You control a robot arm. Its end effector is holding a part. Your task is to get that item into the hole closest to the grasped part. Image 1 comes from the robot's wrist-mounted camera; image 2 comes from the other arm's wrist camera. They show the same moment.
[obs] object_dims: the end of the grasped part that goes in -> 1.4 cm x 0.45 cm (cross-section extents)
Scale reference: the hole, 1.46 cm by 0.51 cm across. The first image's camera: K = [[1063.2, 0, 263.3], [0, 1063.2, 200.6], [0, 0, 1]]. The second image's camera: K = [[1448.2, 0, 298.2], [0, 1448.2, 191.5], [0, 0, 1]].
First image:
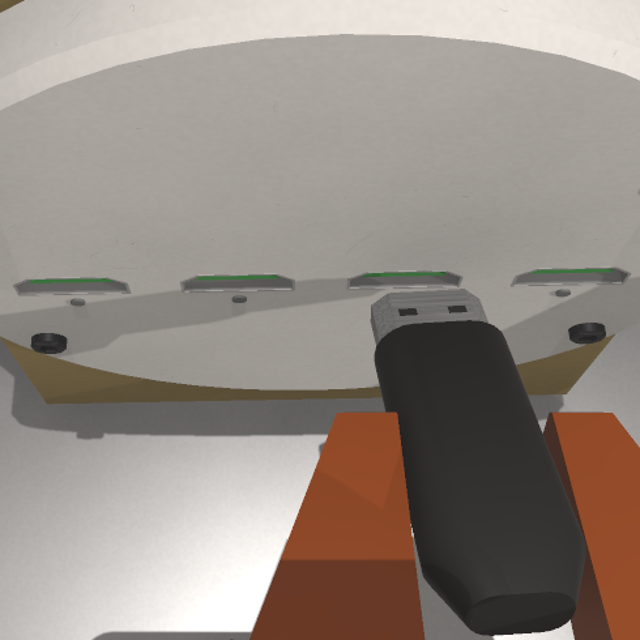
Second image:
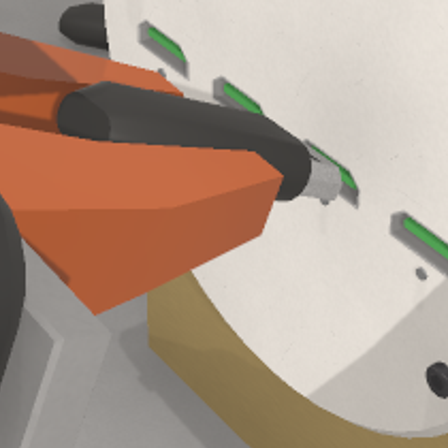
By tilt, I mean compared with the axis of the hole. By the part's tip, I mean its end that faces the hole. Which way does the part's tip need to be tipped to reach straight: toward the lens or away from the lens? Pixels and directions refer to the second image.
Toward the lens, by 24°.
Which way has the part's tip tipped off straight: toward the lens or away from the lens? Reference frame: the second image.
Away from the lens, by 24°.
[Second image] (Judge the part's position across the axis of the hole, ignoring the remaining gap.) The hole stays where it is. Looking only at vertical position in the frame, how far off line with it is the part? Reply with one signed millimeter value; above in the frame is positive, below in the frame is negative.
+2 mm
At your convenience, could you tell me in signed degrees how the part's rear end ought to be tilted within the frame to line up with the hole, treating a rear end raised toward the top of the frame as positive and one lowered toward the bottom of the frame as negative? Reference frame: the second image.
-19°
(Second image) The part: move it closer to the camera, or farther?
Farther
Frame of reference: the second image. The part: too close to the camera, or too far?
Too close
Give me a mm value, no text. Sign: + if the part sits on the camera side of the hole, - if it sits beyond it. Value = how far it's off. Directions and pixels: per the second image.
4
